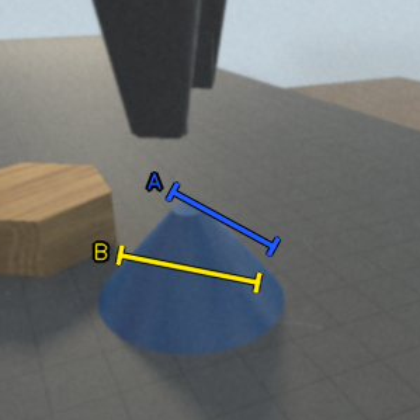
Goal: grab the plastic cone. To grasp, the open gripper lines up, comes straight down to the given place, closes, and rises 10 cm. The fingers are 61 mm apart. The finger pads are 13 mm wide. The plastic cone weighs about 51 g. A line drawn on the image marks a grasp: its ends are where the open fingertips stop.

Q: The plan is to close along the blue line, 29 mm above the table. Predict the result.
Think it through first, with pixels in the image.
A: Open fingertips: (172, 191) and (273, 246)
Way in: clear.
The fingers overlap it by 6 mm from their tips.
They meet a corner or a slope.
That's too steep for friction to hold.
Answer: It slips out of the fingers as they lift.
